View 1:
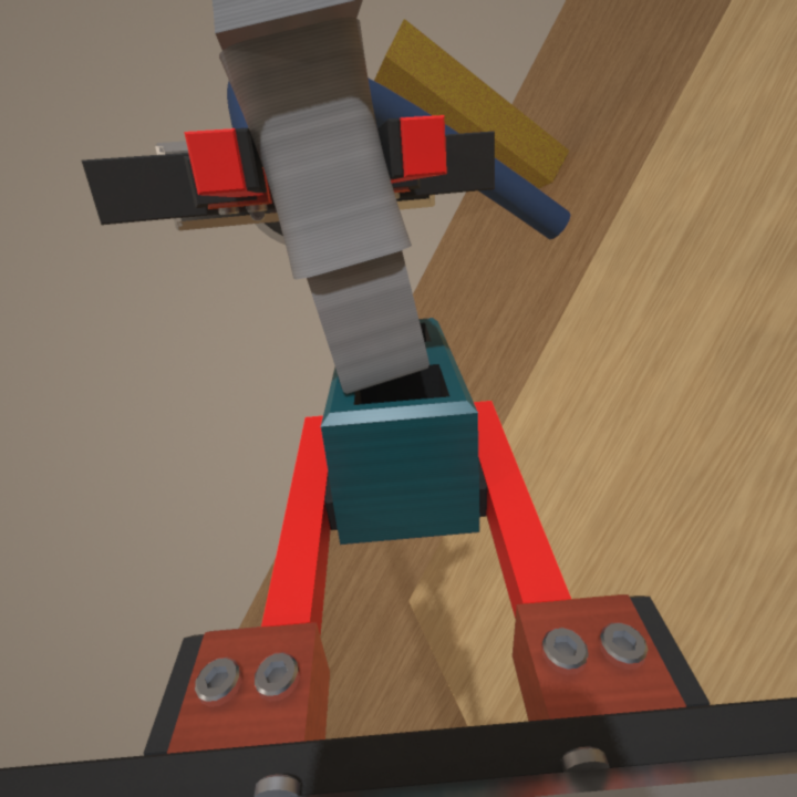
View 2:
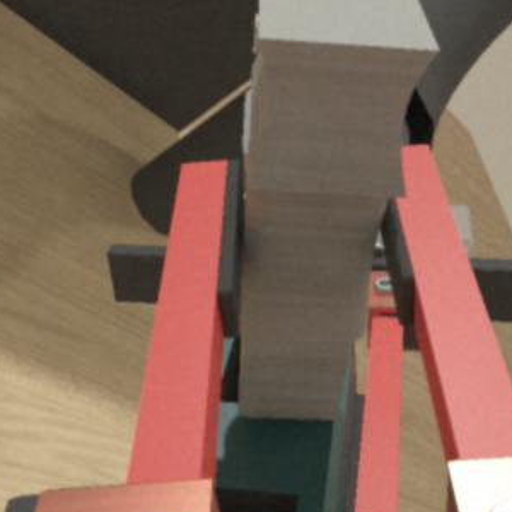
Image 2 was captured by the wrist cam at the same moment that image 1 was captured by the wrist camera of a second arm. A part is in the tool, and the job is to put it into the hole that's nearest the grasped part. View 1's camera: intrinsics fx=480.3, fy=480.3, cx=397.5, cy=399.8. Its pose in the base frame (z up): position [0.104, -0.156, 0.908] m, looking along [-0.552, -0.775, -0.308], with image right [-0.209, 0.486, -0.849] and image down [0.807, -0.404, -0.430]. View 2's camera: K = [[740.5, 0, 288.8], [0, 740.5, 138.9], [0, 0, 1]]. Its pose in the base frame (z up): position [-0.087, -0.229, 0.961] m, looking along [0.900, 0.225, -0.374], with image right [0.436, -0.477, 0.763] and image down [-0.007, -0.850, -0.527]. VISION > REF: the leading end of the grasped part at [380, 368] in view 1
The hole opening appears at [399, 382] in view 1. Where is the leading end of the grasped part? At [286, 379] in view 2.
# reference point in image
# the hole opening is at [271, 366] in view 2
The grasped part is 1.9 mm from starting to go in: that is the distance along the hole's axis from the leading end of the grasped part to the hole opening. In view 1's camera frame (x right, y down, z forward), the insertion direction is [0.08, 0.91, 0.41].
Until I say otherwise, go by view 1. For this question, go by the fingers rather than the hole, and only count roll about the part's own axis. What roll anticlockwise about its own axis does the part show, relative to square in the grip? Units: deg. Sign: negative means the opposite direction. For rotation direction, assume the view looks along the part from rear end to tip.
0
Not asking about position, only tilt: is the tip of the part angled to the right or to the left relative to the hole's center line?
right
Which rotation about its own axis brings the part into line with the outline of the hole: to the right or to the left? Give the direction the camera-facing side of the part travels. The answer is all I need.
left
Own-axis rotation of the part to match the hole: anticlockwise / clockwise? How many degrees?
10° clockwise
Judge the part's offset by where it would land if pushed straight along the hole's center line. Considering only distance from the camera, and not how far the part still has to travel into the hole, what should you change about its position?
Move it closer to the camera
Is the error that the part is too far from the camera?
Yes
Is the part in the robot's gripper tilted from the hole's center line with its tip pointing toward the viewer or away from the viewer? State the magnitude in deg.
1° toward
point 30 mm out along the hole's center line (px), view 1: [387, 233]
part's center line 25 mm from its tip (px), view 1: [347, 252]
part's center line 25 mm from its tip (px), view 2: [299, 286]
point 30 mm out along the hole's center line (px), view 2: [256, 251]
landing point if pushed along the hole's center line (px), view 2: [287, 386]
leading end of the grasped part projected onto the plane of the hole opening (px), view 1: [381, 376]
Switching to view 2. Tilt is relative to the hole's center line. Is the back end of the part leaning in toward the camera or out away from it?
toward
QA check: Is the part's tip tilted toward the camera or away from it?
The tip is tilted 3° away from the camera.
